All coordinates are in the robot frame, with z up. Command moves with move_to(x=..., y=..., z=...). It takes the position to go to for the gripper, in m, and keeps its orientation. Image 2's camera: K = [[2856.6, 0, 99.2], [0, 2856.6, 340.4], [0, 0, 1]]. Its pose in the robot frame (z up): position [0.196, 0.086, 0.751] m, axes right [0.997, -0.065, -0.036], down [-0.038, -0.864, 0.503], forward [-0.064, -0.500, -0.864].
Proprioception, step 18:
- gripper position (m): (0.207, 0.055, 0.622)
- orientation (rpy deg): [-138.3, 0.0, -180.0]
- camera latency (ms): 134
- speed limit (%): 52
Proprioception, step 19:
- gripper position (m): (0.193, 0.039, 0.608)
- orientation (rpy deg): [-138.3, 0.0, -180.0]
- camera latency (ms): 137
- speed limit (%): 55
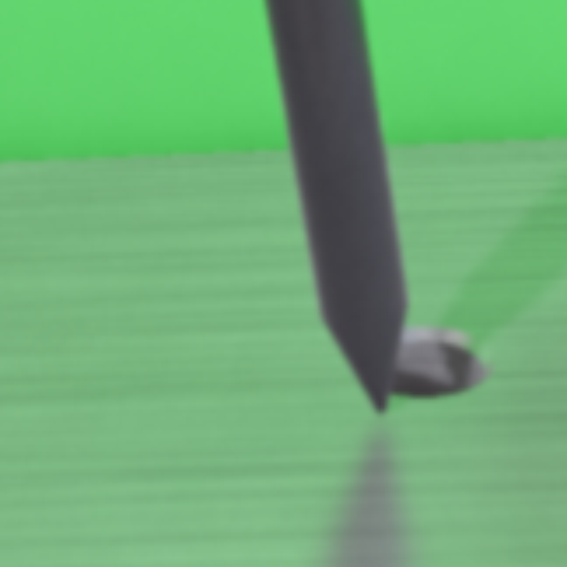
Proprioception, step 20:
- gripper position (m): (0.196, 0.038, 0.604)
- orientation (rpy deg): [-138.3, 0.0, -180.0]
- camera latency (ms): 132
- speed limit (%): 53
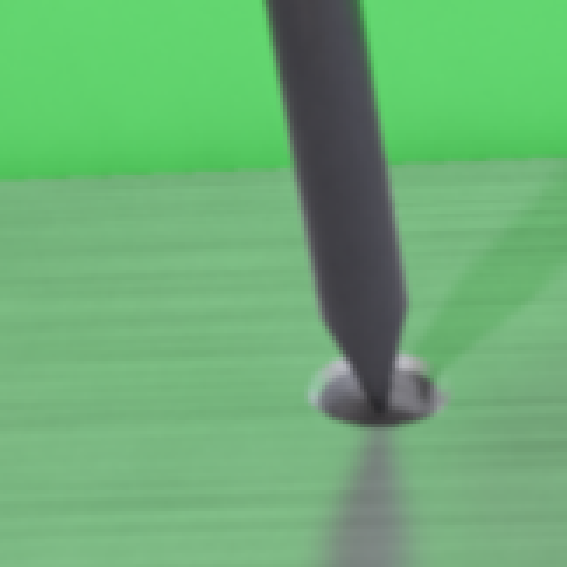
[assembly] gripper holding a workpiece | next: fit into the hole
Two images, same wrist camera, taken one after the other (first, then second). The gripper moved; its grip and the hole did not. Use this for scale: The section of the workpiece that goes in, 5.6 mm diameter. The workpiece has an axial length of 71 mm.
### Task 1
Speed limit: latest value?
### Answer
53%
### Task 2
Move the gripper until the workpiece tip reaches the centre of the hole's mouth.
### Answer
move_to(x=0.196, y=0.038, z=0.601)
